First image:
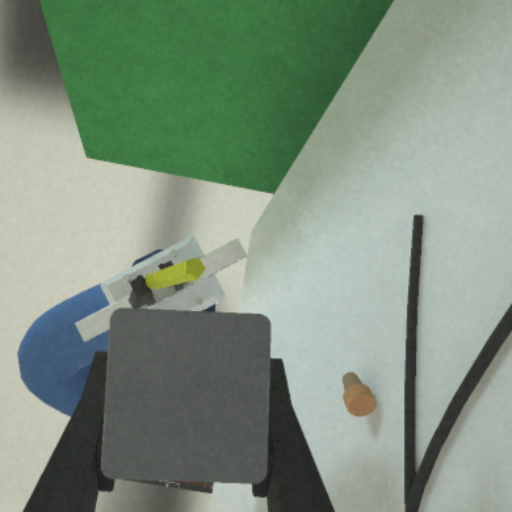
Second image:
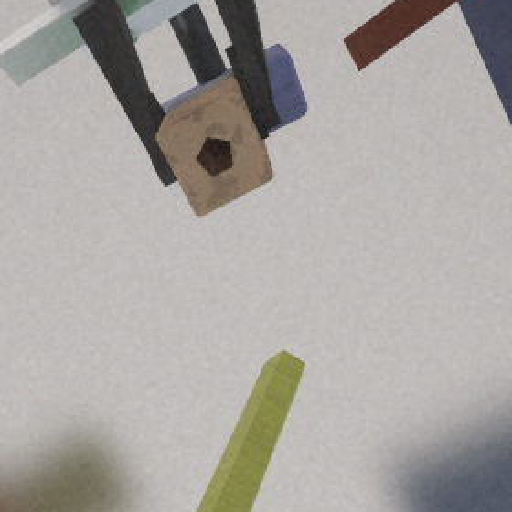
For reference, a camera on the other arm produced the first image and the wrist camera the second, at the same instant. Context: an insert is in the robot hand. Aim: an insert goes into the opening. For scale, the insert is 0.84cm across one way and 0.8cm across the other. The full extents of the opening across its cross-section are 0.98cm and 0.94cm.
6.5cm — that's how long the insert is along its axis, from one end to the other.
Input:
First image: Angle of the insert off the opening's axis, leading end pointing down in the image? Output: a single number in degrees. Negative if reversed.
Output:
+0.3
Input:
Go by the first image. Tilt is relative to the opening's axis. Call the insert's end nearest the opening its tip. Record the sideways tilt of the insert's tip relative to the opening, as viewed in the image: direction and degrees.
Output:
Right, 18.8°
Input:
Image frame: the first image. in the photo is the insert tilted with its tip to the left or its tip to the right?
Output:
right
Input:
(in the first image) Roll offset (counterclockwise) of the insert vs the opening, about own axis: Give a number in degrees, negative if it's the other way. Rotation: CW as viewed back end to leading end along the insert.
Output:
-18.7
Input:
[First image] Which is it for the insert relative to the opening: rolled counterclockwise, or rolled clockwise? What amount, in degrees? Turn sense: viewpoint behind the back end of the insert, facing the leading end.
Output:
clockwise, 18.7°
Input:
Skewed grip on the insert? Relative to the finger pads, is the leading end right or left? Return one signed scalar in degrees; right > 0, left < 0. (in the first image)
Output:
+16.3
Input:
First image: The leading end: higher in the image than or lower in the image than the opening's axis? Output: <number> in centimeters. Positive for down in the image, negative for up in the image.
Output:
-3.1
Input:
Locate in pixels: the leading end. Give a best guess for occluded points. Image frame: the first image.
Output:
(195, 268)
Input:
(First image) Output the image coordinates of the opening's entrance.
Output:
(188, 366)
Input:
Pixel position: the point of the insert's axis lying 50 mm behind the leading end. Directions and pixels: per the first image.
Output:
(160, 278)
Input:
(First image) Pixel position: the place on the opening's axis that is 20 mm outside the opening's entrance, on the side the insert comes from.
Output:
(189, 360)
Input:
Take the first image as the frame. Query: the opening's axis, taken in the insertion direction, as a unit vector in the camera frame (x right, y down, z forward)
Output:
[0.03, -0.10, -0.99]
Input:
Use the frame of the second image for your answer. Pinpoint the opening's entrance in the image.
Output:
(215, 156)
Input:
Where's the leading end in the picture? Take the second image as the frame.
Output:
(286, 367)
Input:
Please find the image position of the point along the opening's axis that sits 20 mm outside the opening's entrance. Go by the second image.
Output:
(214, 173)
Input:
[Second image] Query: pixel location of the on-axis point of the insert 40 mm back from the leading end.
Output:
(230, 501)
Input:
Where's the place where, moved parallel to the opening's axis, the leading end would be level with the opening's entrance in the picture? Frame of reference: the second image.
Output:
(269, 262)
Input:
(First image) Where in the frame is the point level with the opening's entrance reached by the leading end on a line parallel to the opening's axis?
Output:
(198, 237)
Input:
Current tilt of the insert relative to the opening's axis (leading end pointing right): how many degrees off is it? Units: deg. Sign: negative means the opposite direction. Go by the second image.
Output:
+16.9
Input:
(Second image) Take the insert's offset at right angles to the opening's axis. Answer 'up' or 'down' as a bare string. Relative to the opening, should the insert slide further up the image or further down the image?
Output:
up
